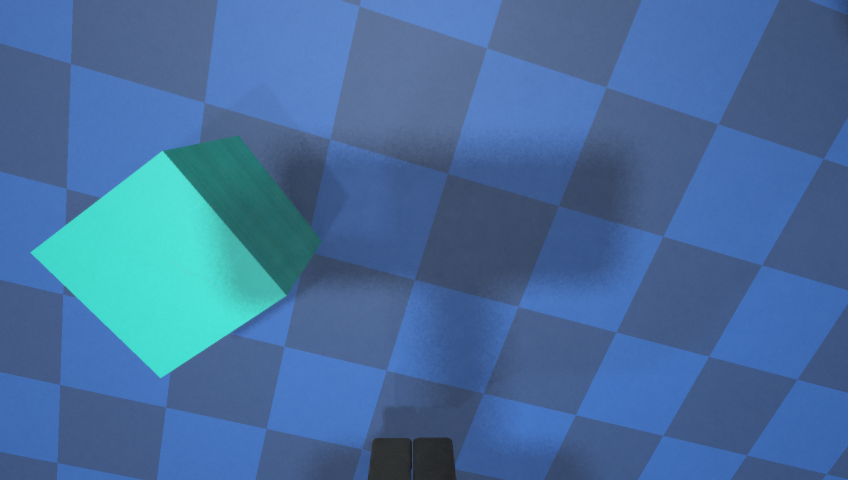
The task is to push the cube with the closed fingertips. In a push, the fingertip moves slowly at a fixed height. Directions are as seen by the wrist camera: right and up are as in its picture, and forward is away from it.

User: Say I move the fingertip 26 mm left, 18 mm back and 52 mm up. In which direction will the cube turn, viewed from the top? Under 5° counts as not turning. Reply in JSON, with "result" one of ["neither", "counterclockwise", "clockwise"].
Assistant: {"result": "counterclockwise"}
